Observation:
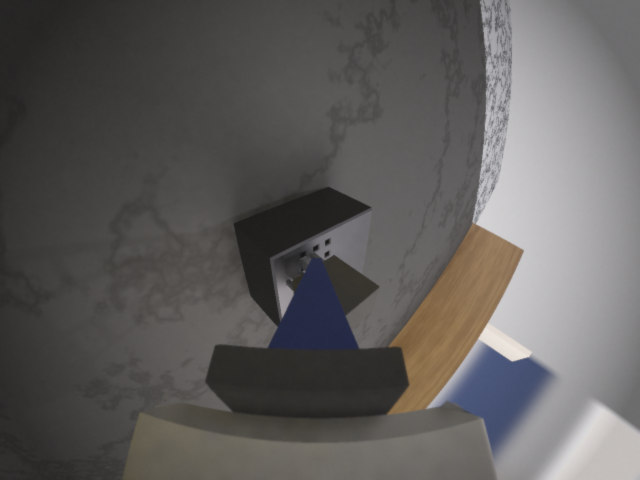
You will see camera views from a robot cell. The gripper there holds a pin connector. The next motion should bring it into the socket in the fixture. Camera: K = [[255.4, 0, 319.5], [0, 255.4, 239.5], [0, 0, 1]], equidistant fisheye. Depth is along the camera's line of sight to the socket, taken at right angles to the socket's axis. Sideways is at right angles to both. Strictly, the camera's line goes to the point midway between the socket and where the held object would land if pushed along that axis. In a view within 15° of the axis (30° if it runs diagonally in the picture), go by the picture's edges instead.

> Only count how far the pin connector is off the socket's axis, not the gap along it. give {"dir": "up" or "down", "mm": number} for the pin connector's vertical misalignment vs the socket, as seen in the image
{"dir": "down", "mm": 10.2}
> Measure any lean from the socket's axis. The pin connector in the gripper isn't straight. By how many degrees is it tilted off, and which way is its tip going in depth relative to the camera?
2°, tip toward the camera
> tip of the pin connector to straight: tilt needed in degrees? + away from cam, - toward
+2°
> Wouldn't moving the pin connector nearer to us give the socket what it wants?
No
